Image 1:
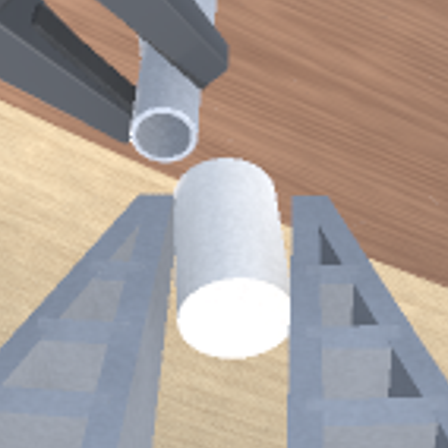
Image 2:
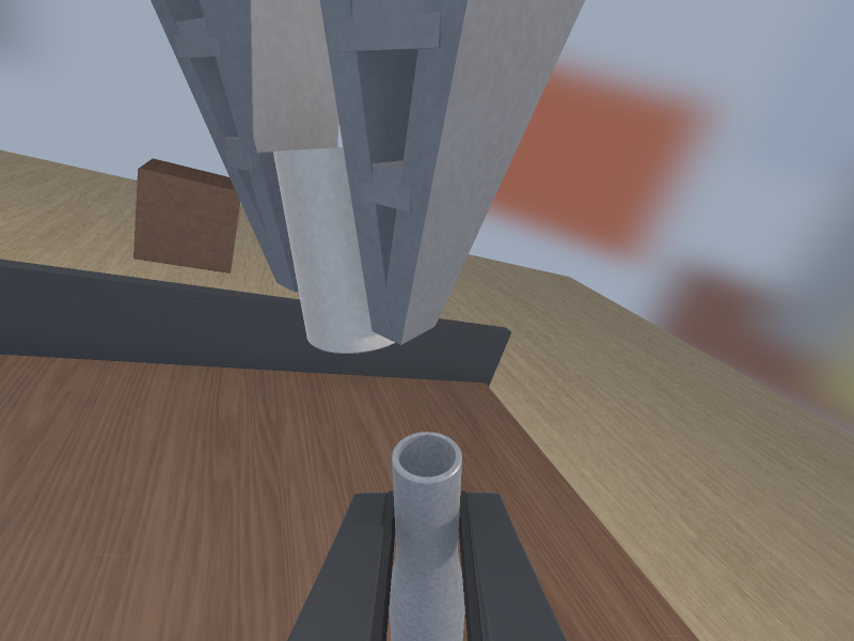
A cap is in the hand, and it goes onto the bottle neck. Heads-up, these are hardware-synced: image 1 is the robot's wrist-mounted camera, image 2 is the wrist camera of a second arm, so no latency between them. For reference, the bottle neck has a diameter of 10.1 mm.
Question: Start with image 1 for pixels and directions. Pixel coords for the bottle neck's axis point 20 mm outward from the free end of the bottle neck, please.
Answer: (154,224)

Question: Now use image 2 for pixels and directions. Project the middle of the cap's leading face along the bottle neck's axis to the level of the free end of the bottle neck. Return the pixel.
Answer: (368,436)

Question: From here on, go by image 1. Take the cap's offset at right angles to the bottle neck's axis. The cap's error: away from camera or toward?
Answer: Toward the camera.

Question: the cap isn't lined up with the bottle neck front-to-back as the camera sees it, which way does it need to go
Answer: back, away from the camera

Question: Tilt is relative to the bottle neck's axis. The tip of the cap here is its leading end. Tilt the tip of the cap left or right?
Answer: Right

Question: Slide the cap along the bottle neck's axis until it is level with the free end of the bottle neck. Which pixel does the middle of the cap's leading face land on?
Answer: (225,119)

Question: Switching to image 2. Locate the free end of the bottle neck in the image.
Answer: (427,454)

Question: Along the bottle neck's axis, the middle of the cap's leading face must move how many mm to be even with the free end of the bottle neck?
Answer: 18 mm

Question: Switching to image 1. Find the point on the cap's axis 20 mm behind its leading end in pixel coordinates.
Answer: (235,304)

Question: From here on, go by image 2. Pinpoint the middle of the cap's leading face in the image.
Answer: (359,330)

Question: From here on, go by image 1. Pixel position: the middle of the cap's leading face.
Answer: (224,197)

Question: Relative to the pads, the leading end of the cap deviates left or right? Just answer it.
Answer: Left

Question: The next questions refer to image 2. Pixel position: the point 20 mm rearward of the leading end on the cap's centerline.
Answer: (339,170)

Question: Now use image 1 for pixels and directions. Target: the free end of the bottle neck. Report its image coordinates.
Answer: (163,136)

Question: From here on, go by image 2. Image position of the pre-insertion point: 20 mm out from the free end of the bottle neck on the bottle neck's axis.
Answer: (427,330)

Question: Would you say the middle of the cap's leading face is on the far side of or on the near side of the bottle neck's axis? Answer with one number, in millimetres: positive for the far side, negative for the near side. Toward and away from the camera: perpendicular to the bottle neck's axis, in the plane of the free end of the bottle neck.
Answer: 5

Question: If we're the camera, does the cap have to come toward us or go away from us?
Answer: toward us
